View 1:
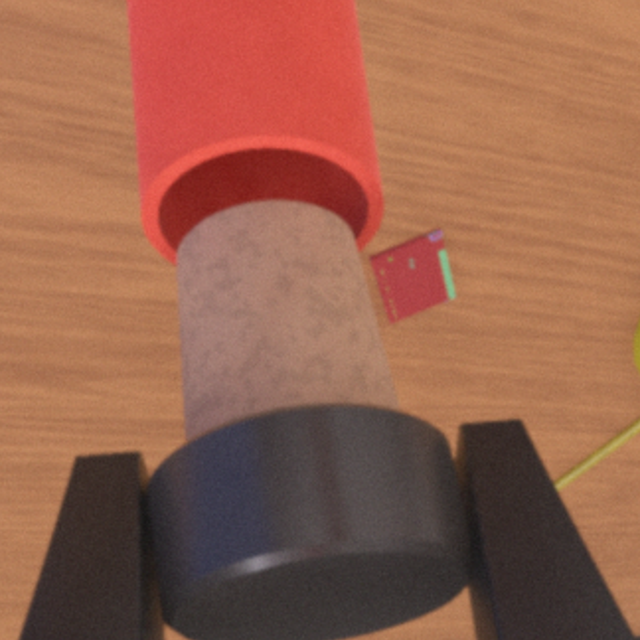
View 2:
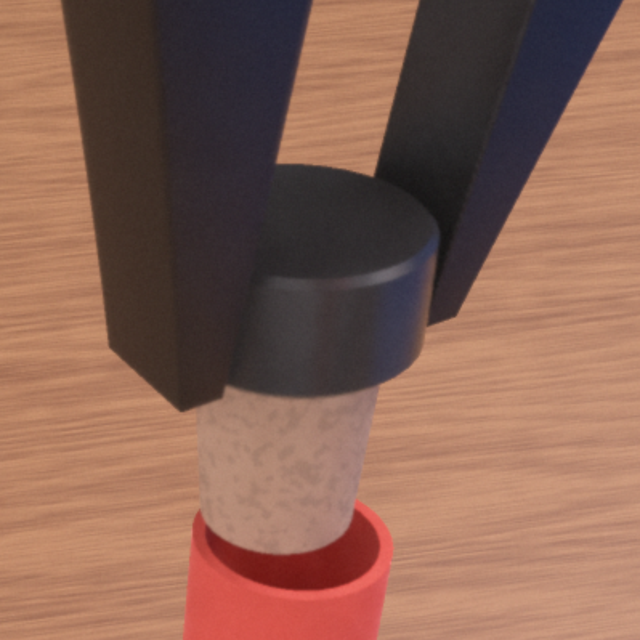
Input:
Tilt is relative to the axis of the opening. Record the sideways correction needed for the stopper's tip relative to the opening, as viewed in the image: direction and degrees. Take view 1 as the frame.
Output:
Right, 3°
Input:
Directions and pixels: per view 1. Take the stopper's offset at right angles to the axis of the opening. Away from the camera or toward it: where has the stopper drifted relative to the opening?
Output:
Away from it
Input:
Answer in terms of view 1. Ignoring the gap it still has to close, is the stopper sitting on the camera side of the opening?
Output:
No
